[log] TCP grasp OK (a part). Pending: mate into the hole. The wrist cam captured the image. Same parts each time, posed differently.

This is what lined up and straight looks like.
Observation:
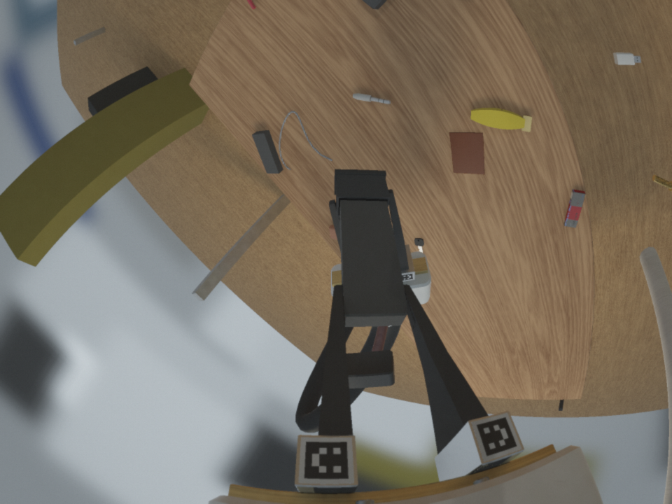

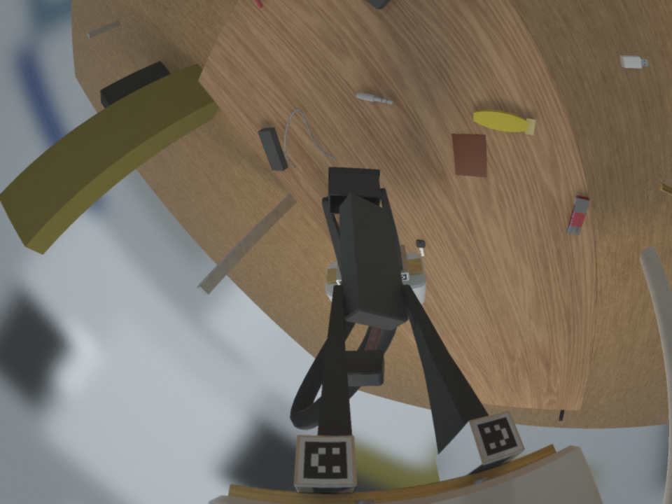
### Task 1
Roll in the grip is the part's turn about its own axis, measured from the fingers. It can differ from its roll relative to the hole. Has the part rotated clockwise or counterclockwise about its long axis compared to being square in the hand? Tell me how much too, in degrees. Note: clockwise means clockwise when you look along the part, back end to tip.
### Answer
29 deg clockwise
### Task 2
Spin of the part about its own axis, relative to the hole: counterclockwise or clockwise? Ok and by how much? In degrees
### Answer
29 deg clockwise
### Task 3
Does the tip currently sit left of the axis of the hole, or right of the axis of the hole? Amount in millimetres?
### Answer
8 mm right
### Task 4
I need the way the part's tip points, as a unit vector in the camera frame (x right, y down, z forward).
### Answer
[0.00, -0.78, 0.63]

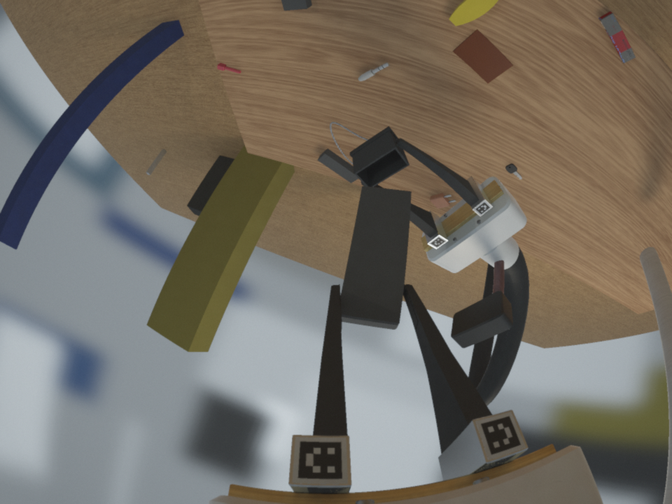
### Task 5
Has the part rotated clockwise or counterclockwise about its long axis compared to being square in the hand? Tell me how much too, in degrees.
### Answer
8 deg counterclockwise
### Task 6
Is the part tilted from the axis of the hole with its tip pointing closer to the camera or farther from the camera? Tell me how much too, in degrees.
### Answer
10 deg closer
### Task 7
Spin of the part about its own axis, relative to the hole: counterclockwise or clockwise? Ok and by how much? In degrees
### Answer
35 deg clockwise
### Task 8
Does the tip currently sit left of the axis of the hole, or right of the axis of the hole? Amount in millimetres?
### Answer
1 mm left
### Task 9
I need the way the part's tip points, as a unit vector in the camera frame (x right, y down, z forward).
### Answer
[0.20, -0.88, 0.43]

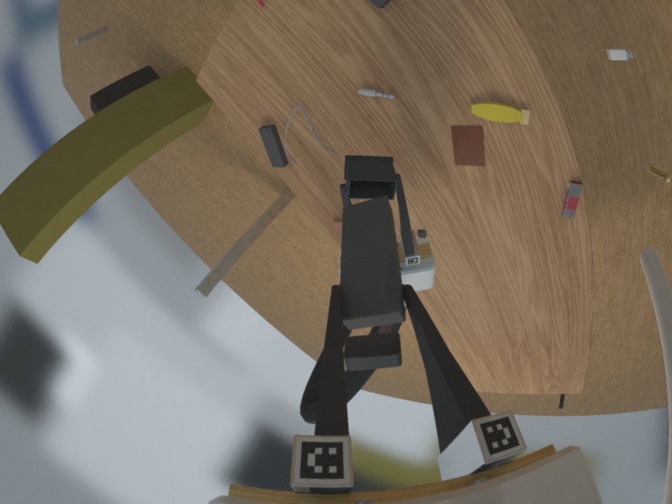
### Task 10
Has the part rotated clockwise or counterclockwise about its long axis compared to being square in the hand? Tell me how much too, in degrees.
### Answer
24 deg counterclockwise
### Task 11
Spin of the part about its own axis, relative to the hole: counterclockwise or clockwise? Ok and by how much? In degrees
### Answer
24 deg counterclockwise
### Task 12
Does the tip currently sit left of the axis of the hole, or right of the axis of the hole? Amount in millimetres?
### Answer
6 mm left
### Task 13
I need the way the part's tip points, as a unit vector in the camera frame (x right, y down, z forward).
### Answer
[0.05, -0.78, 0.63]

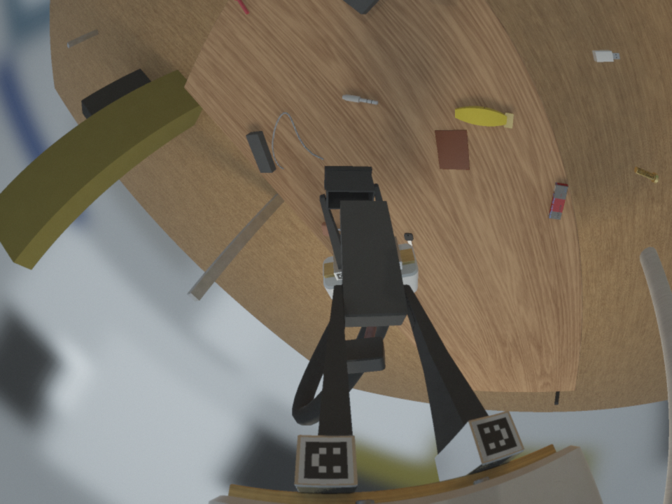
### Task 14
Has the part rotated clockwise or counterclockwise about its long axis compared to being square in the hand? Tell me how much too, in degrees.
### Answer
1 deg counterclockwise
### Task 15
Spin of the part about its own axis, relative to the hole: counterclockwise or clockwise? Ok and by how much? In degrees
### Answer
2 deg counterclockwise
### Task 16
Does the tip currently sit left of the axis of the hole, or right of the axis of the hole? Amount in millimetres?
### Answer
9 mm right
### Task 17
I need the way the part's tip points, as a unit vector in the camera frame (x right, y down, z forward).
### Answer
[0.00, -0.78, 0.63]

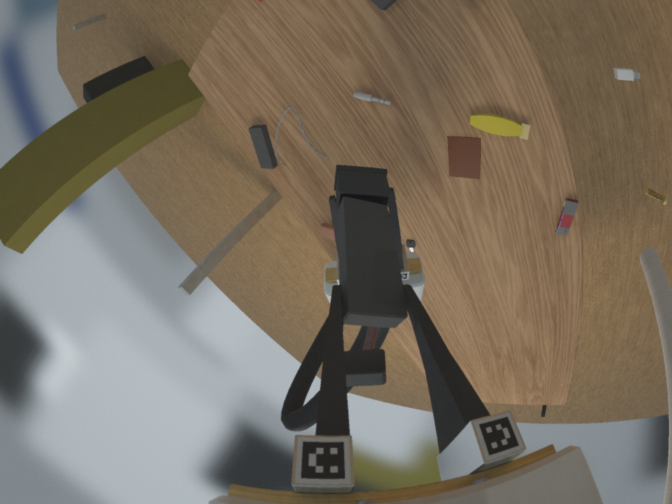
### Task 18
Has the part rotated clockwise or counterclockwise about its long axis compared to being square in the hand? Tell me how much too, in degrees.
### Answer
14 deg clockwise
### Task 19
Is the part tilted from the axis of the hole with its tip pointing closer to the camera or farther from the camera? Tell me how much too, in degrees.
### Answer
0 deg
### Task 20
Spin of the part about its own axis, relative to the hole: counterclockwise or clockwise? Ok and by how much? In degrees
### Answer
10 deg clockwise
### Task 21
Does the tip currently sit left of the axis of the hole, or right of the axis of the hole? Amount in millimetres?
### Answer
1 mm left
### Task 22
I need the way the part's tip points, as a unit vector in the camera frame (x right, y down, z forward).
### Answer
[0.00, -0.78, 0.63]

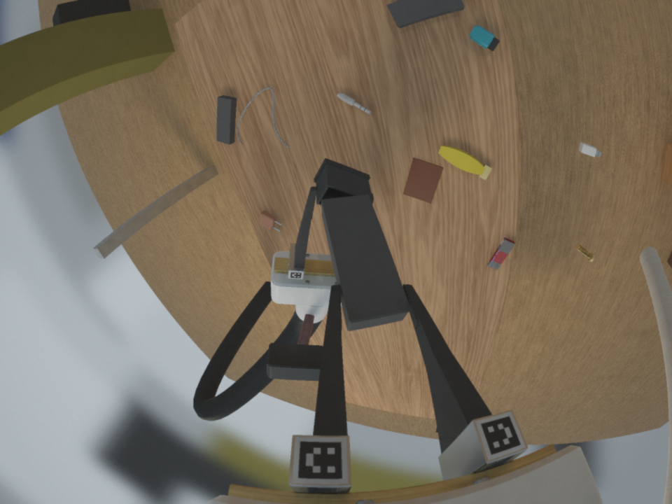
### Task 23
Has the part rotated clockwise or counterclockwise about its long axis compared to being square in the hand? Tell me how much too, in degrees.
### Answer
0 deg
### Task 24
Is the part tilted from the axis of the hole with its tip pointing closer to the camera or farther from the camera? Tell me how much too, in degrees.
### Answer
4 deg closer
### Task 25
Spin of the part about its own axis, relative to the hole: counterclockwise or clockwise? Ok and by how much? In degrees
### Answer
25 deg counterclockwise
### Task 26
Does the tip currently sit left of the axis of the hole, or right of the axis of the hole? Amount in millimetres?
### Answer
1 mm left
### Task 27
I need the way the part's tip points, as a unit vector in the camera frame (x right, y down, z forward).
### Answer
[-0.18, -0.81, 0.56]

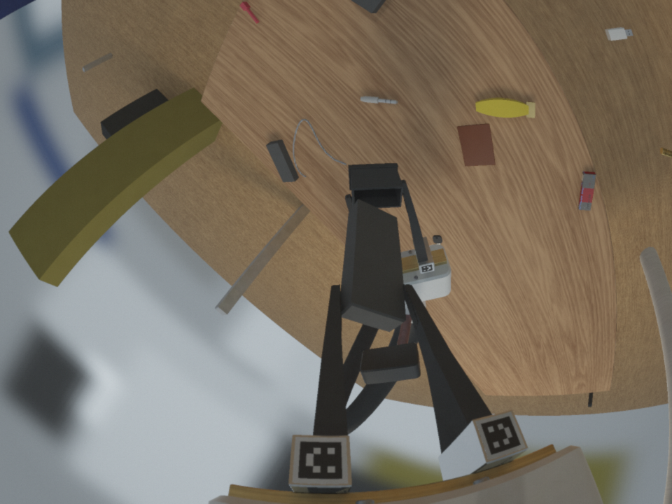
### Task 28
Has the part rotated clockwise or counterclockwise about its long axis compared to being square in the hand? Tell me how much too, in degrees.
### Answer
24 deg clockwise
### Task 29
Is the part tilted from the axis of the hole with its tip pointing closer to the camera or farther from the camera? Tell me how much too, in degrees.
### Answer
4 deg farther
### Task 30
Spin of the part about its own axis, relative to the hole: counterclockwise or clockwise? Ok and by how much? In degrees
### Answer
29 deg clockwise
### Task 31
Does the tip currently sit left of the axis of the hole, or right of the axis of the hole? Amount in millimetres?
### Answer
6 mm left
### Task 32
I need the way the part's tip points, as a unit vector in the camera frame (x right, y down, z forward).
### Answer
[0.10, -0.71, 0.69]
